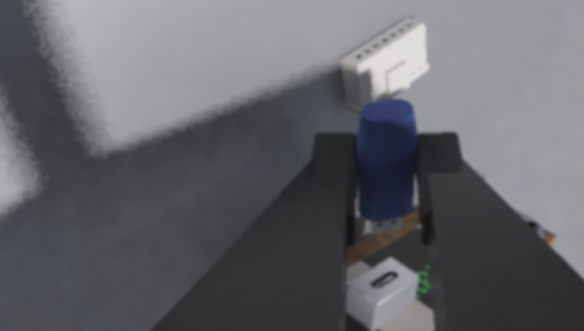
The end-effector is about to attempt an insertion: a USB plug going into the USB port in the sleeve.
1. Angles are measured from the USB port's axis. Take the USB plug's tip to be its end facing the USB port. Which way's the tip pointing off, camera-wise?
Away from the camera.
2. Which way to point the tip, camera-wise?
Toward the camera.
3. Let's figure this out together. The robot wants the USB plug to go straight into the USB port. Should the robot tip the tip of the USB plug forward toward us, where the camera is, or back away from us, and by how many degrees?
Forward toward us, 8 degrees.
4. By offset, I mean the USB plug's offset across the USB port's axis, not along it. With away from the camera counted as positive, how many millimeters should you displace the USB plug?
-1.5 mm
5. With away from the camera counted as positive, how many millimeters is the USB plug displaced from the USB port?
1.5 mm
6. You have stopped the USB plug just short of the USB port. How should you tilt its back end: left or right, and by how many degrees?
Right, 6°
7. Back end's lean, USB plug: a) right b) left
b
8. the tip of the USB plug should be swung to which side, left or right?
left
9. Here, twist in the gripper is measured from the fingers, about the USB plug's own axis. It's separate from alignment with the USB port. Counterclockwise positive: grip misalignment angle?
+16°
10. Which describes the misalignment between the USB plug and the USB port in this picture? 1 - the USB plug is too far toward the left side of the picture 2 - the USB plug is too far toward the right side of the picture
1
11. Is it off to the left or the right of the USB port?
left
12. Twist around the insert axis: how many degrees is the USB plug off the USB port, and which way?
30°, clockwise
